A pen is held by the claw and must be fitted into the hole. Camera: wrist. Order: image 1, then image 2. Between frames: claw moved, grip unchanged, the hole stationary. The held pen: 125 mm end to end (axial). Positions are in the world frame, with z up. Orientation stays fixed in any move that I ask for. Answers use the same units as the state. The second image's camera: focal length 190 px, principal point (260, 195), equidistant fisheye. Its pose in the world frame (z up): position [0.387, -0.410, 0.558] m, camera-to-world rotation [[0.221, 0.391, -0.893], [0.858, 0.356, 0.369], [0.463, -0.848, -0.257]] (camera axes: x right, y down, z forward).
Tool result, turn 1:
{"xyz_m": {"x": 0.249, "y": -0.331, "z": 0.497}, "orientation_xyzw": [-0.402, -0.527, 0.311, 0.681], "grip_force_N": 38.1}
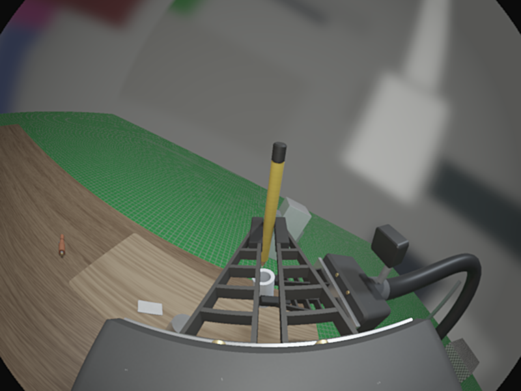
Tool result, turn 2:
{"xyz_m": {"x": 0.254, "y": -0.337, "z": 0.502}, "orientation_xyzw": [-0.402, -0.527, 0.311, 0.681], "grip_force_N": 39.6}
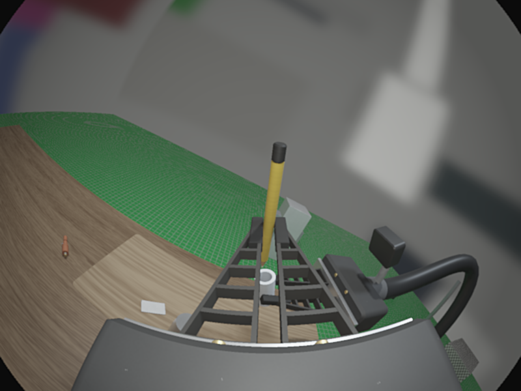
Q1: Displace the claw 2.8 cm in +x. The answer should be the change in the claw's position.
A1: {"x": 0.028, "y": 0.000, "z": 0.000}
